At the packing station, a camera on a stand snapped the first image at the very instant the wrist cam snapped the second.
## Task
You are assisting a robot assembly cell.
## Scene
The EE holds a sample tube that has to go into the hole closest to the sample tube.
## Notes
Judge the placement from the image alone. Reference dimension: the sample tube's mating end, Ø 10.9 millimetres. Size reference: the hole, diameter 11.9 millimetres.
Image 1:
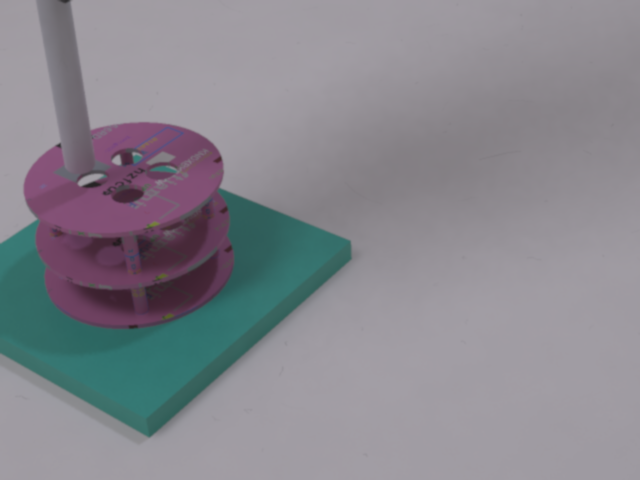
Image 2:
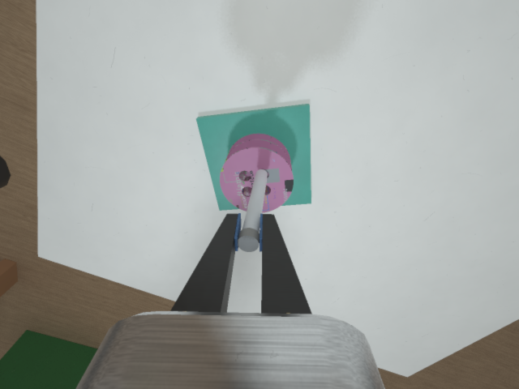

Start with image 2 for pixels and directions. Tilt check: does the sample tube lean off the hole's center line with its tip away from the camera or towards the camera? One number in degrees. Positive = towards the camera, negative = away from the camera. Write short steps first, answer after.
Tip at (261, 174)
50 mm back along its center line: (255, 204)
If it were straight, that would be at (259, 204)
The difference has a component of 0.3 px away from the camera
At about 1.12 px/mm, that's 0.3 / 1.12 = 0.3 mm
Its tail end leans asin(0.3 / 50) = 0° that way
So: 0
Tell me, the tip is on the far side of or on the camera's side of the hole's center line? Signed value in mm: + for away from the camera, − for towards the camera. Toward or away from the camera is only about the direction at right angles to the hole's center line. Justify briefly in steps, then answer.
Image 2: tip at (261, 174), hole at (262, 174)
Image 1: tip at (80, 166), hole at (93, 178)
Let g be the gap along the axis, d the offset away from image 2's camera, and s the offset to the right in image 2
s ≈ -1.1 mm
In image 2 it looks -0.4 mm out along the axis: 0.45 g + 0.89 d = -0.4
In image 1 it looks 5.2 mm out along the axis: 0.84 g + 0.25 d + 0.48 s = 5.2
Solving: g = 8.2 mm, d = -4.6 mm
So: -4.6
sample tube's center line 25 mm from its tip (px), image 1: (70, 106)
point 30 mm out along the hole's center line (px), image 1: (79, 106)
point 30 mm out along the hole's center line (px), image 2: (261, 190)
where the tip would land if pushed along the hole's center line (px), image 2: (262, 170)
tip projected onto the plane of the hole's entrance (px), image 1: (84, 184)
